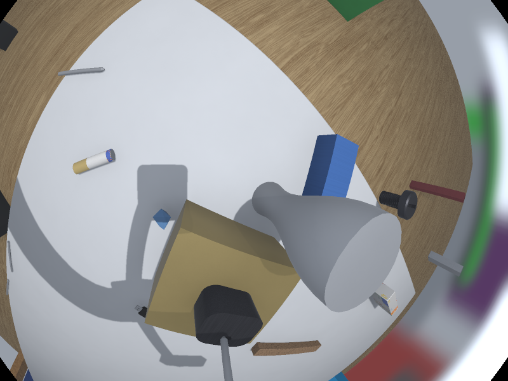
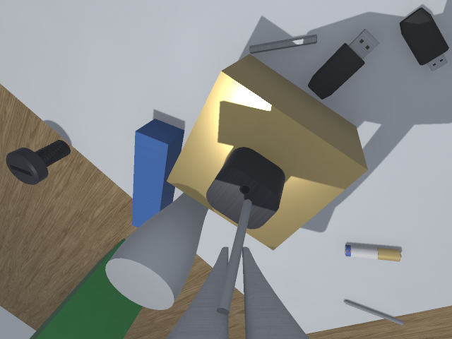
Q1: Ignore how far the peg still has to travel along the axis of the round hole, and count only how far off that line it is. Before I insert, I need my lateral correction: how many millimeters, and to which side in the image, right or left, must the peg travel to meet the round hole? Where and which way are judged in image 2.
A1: 4 mm, left

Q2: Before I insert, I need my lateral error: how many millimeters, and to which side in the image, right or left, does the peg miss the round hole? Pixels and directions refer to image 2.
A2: 4 mm, right

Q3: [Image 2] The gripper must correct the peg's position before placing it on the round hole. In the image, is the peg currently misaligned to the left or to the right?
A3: To the right

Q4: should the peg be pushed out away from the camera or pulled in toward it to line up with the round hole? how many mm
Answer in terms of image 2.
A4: pulled in toward the camera, 4 mm

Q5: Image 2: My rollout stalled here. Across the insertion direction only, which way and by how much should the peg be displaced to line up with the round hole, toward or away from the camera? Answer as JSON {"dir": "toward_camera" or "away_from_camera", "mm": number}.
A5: {"dir": "toward_camera", "mm": 4}

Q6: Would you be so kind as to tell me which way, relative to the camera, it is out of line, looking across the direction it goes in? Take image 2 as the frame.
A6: Away from the camera

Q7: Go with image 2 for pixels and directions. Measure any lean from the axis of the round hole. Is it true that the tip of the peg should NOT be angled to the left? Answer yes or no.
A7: yes

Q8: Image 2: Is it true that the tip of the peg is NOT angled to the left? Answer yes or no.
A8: no

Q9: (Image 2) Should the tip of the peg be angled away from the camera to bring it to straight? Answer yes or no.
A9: no

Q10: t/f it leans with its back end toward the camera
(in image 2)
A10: true
